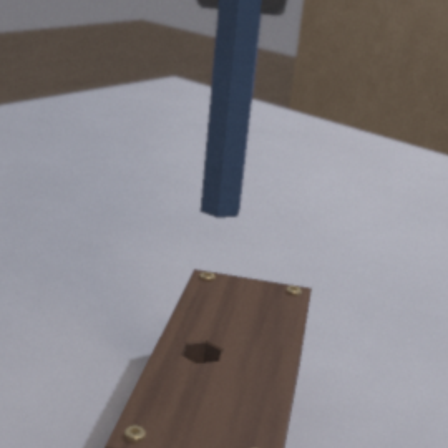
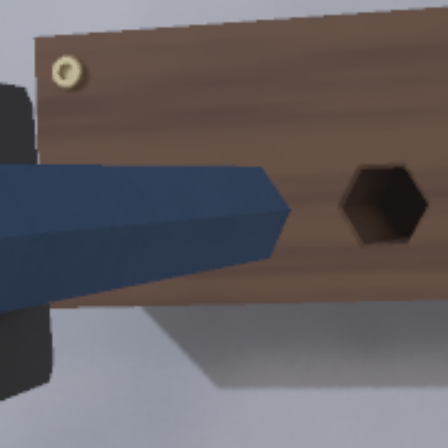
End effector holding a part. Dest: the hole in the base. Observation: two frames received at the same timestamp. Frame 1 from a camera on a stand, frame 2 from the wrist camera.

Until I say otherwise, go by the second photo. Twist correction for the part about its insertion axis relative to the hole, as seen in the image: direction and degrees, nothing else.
clockwise 3.0°

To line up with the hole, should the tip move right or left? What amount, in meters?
0.007 m right

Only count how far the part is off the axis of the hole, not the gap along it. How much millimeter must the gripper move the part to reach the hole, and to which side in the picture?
7 mm to the right
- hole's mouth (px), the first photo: x=201, y=351
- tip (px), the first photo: x=220, y=210
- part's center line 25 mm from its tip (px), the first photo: x=229, y=117
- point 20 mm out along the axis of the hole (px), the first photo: x=207, y=286
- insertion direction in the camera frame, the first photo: [-0.08, 0.91, 0.41]
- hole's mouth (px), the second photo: x=383, y=206
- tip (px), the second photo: x=240, y=214
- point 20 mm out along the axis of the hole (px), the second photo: x=346, y=210
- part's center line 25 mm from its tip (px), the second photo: x=151, y=223
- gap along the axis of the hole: 0.039 m
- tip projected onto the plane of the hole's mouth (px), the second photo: x=334, y=205
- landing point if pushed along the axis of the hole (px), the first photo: x=207, y=339

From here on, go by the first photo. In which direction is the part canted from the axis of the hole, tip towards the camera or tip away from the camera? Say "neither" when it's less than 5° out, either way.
neither

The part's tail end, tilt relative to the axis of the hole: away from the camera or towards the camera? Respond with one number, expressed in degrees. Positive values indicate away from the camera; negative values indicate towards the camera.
0.0
